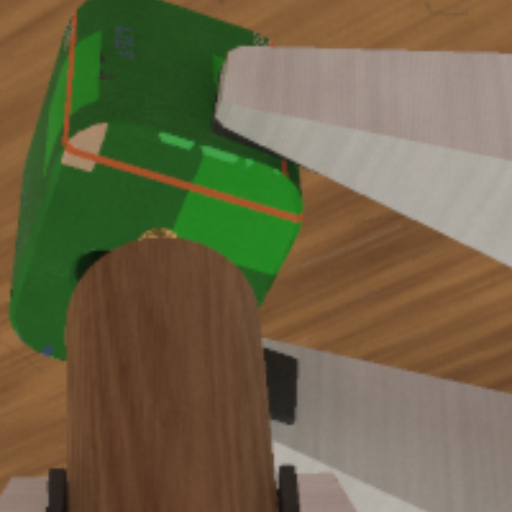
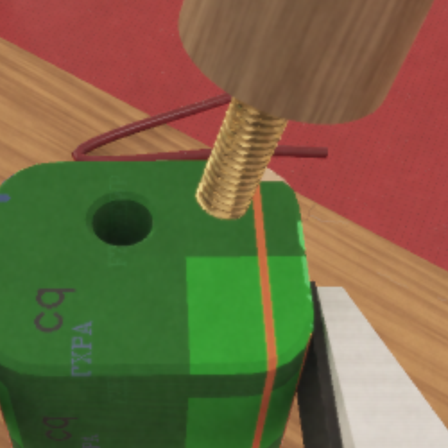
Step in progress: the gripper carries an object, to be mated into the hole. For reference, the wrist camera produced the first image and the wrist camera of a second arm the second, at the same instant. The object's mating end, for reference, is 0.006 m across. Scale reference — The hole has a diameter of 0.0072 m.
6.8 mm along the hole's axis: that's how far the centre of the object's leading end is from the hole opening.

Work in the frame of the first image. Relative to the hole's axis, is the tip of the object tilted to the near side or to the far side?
Far side

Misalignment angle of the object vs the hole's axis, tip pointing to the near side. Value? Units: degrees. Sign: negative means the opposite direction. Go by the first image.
-14

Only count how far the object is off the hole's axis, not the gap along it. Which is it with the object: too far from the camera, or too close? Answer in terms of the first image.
Too close to the camera, 9.4 mm.

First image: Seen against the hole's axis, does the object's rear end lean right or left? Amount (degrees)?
Right, 1°

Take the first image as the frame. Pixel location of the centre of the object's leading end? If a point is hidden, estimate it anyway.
[159, 251]

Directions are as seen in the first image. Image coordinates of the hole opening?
[103, 276]

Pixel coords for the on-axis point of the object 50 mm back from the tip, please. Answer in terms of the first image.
[171, 492]

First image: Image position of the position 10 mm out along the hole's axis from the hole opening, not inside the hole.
[101, 330]

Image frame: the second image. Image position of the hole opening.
[122, 218]

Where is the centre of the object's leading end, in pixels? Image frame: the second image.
[221, 201]

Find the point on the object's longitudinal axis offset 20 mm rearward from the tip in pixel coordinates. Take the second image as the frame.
[286, 45]

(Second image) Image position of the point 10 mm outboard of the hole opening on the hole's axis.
[119, 156]

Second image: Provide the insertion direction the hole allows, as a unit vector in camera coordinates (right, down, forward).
[0.00, 0.54, 0.84]

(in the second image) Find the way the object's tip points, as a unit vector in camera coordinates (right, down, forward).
[-0.24, 0.57, 0.78]

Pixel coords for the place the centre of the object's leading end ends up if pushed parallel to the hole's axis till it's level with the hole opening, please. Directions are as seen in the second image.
[218, 241]

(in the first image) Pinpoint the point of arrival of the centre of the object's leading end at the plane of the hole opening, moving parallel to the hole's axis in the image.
[159, 215]
